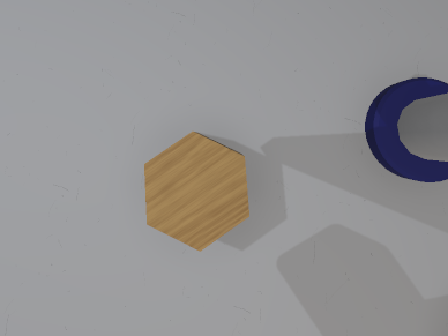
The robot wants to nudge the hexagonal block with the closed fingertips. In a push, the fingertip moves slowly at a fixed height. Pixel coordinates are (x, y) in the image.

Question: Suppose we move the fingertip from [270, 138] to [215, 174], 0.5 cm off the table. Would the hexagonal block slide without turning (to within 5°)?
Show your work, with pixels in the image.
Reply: In the image, it goes mostly left.
The center of mass is at [198, 186].
The push's line passes through the center of mass.
Pushing left, through the center of mass, slides it with almost no turn.
Answer: Yes.
